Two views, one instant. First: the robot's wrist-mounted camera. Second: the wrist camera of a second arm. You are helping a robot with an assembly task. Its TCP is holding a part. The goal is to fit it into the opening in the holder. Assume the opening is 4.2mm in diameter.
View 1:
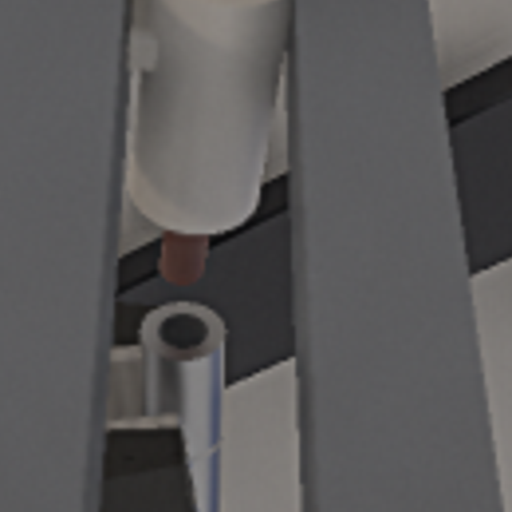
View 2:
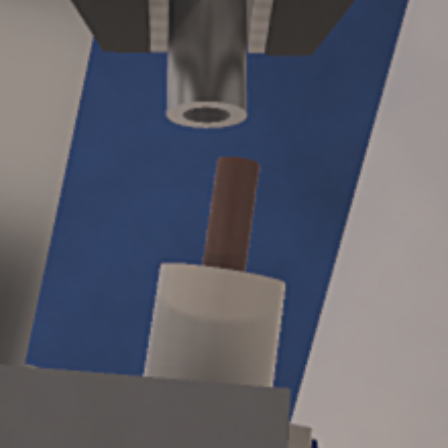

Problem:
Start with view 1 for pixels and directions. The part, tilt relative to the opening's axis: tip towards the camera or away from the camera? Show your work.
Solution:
Tip at (181, 269)
20 mm back along its center line: (207, 91)
If it were straight, that would be at (182, 68)
The difference has a component of 19.3 px towards the camera
At about 7.46 px/mm, that's 19.3 / 7.46 = 2.6 mm
Its rear end leans asin(2.6 / 20) = 7° that way, so its tip points away from the camera
So: Away

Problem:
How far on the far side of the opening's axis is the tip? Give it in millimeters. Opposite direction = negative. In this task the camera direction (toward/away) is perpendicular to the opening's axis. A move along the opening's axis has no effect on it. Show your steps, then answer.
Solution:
View 1: tip at (181, 269), opening at (183, 331)
View 2: tip at (238, 161), opening at (206, 115)
Let g be the gap along the axis, d the offset away from view 1's camera, and s the offset to the right in view 1
s ≈ -0.2 mm
In view 1 it looks 5.0 mm out along the axis: 0.74 g + 0.67 d = 5.0
In view 2 it looks 2.8 mm across the axis (right is positive): 1.0 d - 0.04 s = 2.8
Solving: g = 4.2 mm, d = 2.8 mm
So: 2.8

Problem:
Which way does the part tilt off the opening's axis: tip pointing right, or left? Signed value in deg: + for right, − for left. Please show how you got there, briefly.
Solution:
Tip at (181, 269)
20 mm back along its center line: (207, 91)
If it were straight, that would be at (182, 68)
The difference has a component of 24.6 px right
At about 13.02 px/mm, that's 24.6 / 13.02 = 1.9 mm
Its rear end leans asin(1.9 / 20) = 5° that way, so its tip points left
So: -5
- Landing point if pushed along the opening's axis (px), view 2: (238, 115)
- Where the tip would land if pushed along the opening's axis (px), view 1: (181, 307)
